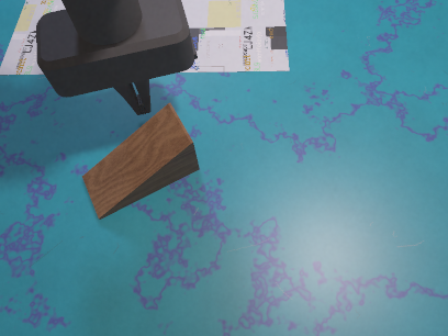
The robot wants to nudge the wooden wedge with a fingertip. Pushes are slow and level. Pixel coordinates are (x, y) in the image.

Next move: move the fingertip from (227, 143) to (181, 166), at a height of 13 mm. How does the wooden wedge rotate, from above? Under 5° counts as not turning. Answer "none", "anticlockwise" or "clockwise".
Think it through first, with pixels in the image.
In the image, it goes mostly left.
The center of mass is at (152, 158).
The push's line passes below the center of mass.
Pushing left, below the center of mass, turns it clockwise.
Answer: clockwise
